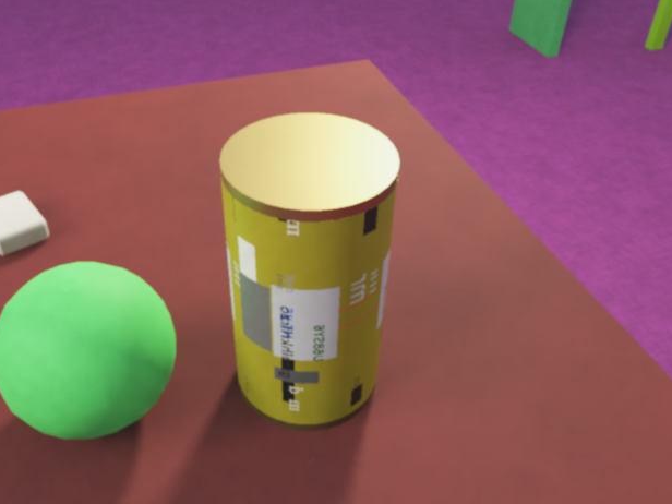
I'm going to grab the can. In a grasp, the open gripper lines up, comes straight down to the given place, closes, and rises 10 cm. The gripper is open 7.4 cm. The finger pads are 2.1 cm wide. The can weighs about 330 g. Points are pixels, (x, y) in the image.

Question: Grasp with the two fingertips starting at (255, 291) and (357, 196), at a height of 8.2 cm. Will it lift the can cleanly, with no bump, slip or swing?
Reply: Yes
